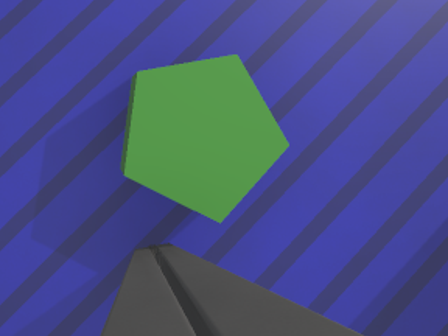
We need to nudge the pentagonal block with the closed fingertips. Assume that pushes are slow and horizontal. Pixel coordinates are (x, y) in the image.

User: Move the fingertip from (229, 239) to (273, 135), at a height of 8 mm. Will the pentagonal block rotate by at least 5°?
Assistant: Yes.
